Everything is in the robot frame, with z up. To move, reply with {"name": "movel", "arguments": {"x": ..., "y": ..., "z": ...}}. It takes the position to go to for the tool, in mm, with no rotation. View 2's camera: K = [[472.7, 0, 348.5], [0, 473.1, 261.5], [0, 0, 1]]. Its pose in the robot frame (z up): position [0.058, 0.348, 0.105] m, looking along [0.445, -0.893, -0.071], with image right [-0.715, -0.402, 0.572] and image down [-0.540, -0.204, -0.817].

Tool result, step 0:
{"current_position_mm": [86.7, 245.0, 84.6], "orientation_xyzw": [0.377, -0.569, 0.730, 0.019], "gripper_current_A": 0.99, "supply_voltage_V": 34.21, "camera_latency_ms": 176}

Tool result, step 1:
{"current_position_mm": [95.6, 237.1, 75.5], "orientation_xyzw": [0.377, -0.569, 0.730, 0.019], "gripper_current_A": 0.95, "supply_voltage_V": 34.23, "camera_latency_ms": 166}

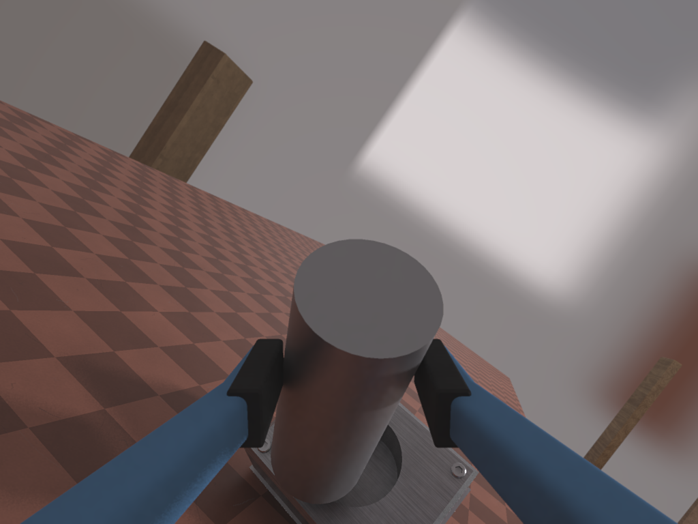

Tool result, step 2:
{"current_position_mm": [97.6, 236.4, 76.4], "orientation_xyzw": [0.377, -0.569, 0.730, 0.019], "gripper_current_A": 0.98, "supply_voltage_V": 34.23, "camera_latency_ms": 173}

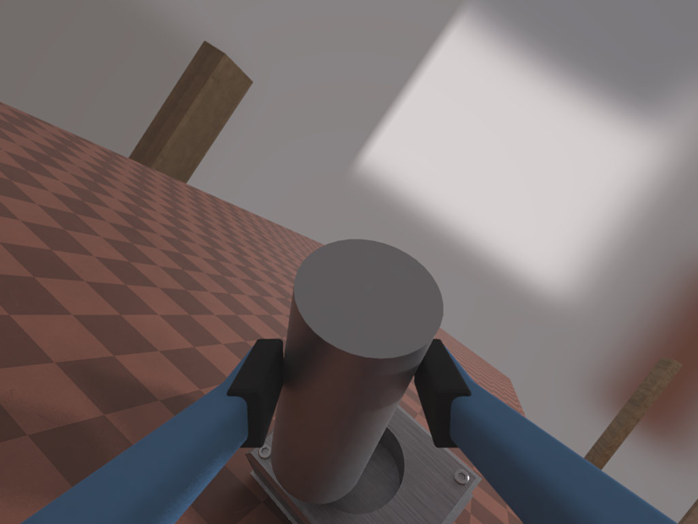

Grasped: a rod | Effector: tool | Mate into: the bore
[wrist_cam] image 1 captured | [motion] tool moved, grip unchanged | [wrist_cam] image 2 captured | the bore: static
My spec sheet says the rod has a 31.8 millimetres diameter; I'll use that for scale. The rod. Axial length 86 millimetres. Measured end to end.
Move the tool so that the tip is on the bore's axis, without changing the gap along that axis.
{"name": "movel", "arguments": {"x": 88.1, "y": 230.9, "z": 84.3}}

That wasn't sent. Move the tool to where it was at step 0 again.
{"name": "movel", "arguments": {"x": 86.7, "y": 245.0, "z": 84.6}}
